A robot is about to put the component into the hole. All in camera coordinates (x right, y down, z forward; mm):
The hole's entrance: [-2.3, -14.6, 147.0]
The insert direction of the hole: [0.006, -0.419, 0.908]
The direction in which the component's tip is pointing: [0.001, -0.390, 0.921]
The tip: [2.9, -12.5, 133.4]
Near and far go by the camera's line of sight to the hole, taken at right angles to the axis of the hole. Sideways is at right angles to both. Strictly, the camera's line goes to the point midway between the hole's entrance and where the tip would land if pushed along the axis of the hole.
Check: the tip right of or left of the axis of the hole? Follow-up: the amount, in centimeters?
Right, 0.52 cm
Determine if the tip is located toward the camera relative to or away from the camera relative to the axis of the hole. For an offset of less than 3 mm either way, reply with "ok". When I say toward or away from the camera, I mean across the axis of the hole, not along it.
Toward
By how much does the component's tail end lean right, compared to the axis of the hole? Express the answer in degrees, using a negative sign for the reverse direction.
0
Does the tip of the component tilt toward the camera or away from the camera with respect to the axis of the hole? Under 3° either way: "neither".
neither
